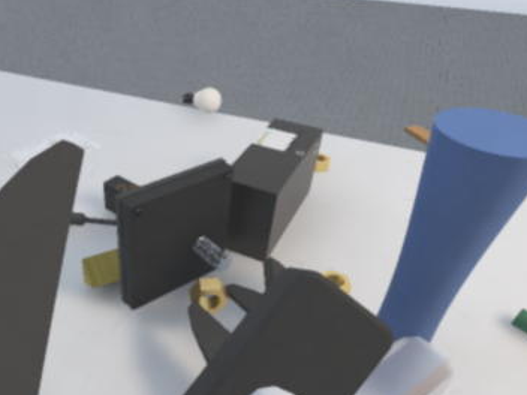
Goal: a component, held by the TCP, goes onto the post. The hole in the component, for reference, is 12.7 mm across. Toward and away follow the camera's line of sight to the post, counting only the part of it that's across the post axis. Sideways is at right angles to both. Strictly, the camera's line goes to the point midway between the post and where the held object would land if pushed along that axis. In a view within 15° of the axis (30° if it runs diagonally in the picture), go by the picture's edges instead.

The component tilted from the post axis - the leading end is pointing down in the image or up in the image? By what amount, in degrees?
25° up
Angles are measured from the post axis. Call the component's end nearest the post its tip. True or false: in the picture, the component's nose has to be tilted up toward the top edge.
False
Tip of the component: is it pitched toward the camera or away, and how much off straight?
Away, 22°
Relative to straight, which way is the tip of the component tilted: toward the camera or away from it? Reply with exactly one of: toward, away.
away
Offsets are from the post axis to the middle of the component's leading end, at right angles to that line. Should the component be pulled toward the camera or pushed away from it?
pushed
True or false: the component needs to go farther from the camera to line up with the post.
True
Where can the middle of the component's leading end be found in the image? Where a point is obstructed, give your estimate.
[207, 289]
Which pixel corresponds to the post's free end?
[225, 264]
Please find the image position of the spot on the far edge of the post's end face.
[228, 268]
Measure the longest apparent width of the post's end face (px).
18
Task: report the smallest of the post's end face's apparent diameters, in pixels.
10
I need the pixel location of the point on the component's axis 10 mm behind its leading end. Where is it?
[209, 301]
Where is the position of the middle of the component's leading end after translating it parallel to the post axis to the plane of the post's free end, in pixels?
[196, 279]
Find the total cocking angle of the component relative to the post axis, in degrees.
33
